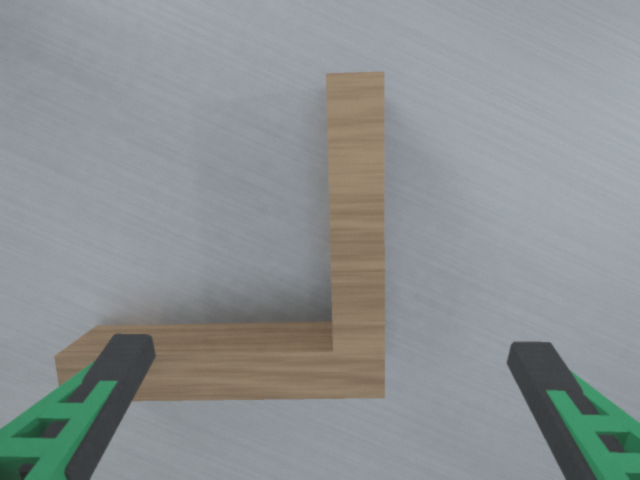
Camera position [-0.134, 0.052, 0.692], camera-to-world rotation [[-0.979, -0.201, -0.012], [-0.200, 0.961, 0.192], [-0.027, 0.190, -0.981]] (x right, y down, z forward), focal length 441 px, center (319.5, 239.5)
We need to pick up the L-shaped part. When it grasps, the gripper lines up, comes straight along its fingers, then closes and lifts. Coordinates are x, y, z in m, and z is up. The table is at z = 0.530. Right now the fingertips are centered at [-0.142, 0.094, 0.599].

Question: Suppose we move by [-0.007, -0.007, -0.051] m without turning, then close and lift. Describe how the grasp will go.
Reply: It's held firmly, and lifts cleanly.

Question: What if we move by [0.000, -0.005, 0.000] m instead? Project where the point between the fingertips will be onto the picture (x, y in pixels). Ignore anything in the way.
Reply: [333, 329]

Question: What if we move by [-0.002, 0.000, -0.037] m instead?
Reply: [335, 298]

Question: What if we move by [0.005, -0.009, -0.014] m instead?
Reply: [318, 288]
